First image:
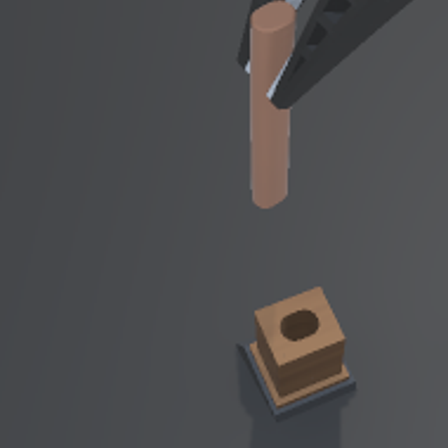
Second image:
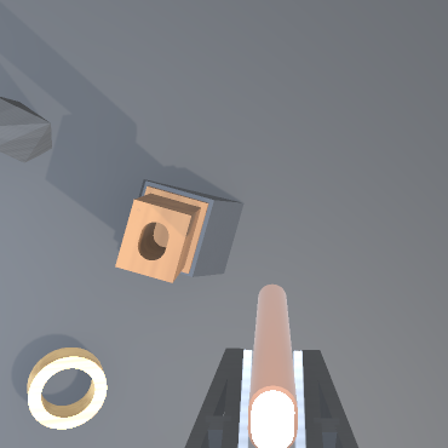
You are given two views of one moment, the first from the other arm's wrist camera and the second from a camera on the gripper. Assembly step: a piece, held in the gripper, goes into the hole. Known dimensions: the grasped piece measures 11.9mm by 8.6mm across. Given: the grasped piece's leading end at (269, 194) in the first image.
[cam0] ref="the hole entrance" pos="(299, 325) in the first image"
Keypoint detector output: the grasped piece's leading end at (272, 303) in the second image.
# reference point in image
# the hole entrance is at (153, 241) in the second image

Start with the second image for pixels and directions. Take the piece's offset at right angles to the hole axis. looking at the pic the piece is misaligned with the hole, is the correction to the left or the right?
to the left
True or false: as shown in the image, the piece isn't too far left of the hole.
True
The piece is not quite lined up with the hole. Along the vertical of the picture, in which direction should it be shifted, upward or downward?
Upward
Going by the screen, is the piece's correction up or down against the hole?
The correction is up on the screen.
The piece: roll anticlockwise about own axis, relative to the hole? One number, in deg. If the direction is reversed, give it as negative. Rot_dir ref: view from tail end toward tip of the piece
+15
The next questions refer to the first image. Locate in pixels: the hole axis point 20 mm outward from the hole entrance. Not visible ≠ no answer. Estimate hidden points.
(300, 294)
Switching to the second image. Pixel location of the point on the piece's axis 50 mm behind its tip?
(272, 359)
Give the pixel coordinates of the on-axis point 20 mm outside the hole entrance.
(139, 251)
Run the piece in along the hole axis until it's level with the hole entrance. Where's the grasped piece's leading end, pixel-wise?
(272, 297)
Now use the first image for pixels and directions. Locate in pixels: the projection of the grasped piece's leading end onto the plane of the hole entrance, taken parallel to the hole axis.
(269, 208)
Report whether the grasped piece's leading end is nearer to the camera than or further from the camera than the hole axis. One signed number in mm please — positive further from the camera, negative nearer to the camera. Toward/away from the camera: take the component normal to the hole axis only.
+40.2
